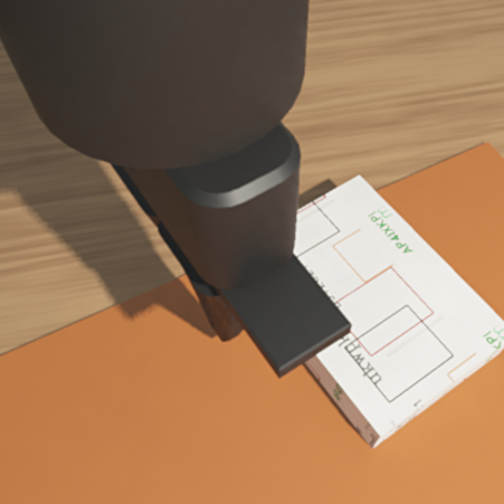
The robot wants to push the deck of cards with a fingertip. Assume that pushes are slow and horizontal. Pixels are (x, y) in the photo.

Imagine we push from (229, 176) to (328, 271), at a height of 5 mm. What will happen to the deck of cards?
It slides along with almost no turn.
